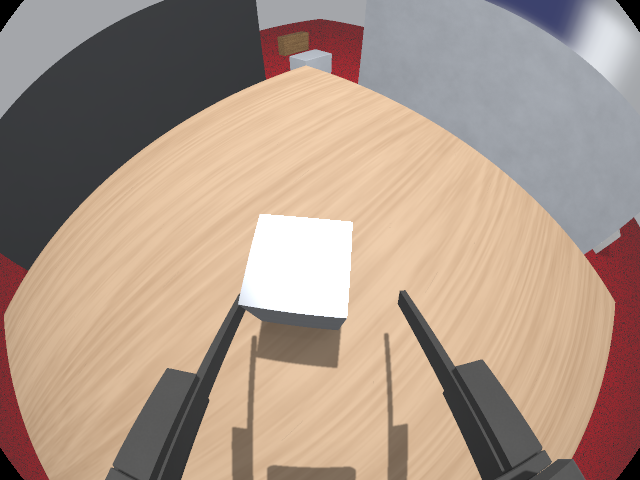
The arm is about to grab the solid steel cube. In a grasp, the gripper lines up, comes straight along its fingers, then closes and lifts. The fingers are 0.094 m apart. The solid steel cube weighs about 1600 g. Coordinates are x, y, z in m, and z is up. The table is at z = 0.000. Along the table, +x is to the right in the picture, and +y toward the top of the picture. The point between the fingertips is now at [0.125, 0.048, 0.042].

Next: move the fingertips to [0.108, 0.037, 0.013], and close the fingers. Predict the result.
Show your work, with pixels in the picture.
Open fingertips: [235, 321] and [365, 321]
Their height above the table: 0.013 m
Way in: clear.
The fingers overlap it by 0.010 m from their tips.
They meet a corner or a slope.
That's too steep for friction to hold.
Answer: It slips out as the fingers close.

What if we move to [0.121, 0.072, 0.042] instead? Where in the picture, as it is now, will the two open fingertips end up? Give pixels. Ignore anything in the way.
[245, 263] and [389, 261]

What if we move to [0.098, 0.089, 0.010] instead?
[232, 258] and [347, 257]

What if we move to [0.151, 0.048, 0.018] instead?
[292, 309] and [420, 302]

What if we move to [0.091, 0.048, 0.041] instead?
[199, 296] and [345, 298]
